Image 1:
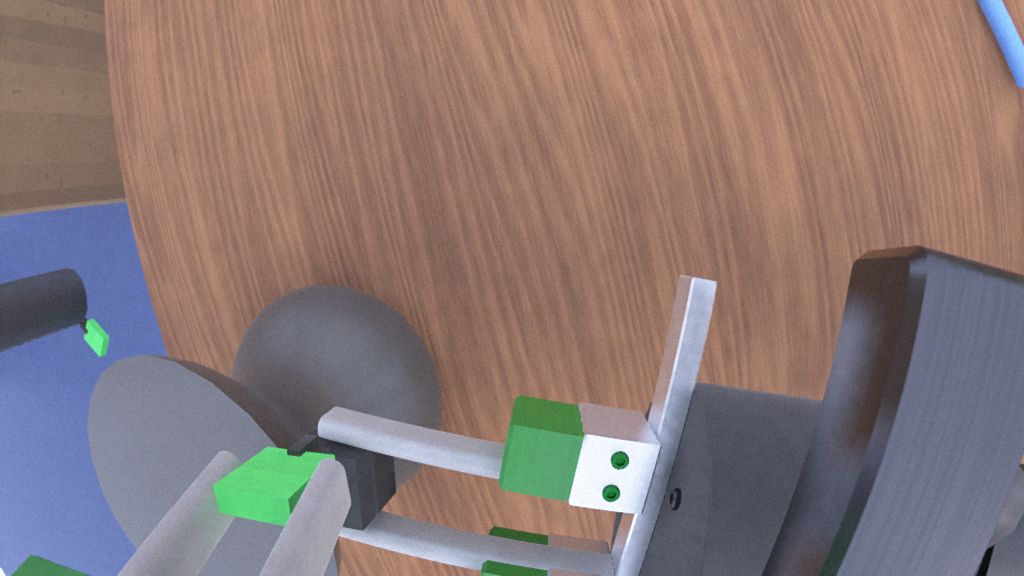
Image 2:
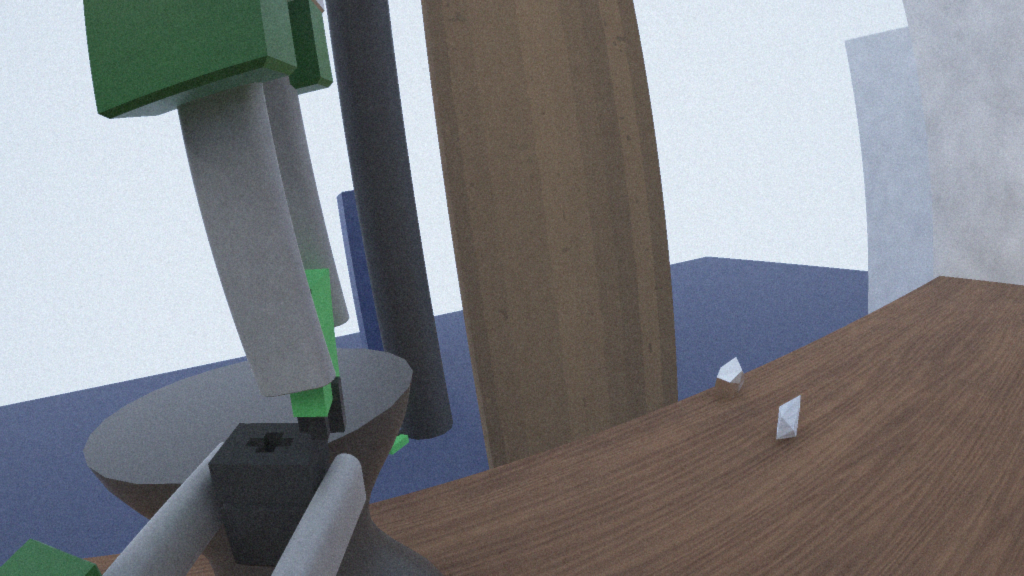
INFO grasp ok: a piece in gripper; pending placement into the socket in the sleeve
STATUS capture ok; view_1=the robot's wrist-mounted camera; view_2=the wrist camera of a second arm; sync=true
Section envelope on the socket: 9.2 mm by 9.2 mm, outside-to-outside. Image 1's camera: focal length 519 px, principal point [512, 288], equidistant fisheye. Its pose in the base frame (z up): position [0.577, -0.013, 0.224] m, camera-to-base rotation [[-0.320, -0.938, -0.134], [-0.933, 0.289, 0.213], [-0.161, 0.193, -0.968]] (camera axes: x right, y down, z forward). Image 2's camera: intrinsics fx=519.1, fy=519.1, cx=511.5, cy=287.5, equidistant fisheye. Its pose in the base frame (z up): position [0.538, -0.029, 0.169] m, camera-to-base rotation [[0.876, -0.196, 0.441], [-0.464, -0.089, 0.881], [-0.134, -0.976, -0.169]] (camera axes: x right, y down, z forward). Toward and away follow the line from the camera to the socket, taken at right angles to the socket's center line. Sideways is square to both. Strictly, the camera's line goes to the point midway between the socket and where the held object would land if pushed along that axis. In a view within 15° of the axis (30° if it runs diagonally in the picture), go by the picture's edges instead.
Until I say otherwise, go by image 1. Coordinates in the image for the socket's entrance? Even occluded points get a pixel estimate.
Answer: [323, 490]
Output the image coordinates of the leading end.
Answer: [314, 451]
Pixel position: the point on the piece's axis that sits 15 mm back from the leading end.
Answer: [284, 478]
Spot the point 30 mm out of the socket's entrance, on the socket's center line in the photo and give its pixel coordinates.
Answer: [252, 551]
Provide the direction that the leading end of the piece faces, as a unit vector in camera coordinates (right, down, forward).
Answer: [0.08, -0.08, 0.99]
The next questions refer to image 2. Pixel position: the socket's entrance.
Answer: [269, 442]
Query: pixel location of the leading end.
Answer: [323, 429]
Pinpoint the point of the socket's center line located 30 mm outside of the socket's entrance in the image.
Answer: [248, 284]
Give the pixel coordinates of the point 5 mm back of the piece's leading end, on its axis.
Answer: [319, 405]
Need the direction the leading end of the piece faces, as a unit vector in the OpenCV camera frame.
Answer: [0.01, 0.97, 0.23]
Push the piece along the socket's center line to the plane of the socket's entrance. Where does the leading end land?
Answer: [325, 442]
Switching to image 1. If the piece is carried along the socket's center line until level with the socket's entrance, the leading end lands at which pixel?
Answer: [320, 447]
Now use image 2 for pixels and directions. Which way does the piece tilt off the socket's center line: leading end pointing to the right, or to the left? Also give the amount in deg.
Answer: right, 2 degrees
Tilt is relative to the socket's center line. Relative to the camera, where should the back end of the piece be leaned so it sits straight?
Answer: Away from the camera
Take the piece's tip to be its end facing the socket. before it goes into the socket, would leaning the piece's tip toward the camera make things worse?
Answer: no
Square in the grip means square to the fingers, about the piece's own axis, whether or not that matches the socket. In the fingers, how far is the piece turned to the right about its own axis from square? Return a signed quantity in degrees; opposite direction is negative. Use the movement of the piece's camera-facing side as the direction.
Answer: -1
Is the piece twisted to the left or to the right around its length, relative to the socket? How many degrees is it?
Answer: 0 degrees
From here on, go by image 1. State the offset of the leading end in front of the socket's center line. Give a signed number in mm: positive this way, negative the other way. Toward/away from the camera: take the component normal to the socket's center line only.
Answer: 7.5
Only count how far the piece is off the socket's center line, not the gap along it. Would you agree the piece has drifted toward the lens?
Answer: Yes
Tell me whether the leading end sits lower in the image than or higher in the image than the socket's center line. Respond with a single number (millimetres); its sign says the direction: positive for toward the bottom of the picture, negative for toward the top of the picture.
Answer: -8.3
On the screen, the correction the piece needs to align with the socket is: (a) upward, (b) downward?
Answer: (b) downward
